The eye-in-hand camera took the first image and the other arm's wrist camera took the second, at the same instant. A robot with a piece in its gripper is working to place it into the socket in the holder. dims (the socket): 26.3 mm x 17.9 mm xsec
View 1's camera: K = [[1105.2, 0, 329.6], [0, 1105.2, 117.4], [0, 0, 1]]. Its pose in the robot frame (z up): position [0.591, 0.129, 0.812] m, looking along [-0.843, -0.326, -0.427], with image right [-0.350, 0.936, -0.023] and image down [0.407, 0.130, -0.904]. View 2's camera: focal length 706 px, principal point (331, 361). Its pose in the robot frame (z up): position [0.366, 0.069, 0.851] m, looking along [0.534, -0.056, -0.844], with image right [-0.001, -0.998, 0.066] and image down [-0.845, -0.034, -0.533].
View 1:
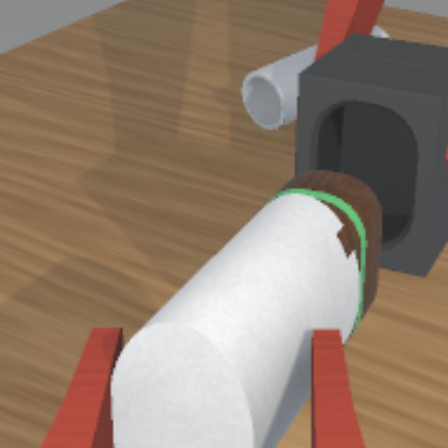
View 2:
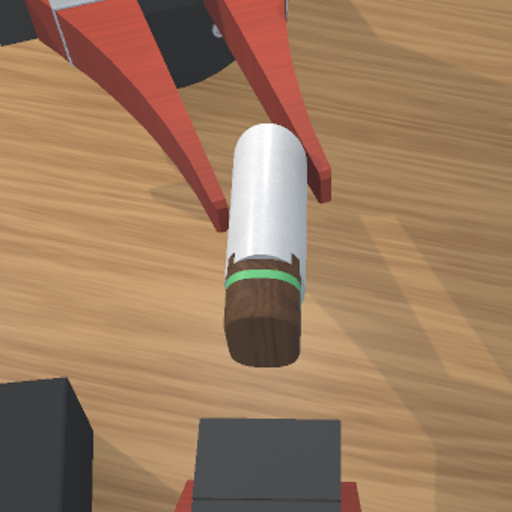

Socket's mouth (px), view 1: (361, 177)
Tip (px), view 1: (332, 241)
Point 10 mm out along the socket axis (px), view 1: (342, 198)
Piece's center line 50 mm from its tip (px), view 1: (186, 421)
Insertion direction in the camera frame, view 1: [0.35, -0.31, 0.88]
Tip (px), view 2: (263, 344)
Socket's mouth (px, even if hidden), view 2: (274, 448)
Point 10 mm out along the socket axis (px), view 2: (276, 403)
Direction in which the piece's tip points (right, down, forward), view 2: [0.01, 0.89, -0.45]
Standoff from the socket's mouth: 24.5 mm
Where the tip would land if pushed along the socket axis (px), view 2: (257, 449)
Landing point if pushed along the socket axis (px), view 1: (381, 184)
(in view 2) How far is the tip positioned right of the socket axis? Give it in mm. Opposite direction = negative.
-3.6
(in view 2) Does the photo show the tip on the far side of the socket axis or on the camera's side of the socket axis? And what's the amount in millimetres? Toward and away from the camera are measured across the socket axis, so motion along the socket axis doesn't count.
Far side, 0.8 mm
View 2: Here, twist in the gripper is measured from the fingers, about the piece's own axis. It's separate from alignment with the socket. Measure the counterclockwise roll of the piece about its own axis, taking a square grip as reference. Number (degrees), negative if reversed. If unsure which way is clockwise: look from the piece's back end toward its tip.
-1
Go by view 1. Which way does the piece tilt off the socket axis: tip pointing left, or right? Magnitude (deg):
Left, 1°
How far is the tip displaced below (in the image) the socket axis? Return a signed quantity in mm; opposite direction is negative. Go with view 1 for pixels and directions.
0.8
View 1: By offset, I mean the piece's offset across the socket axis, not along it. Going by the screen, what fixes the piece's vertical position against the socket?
Bring it higher
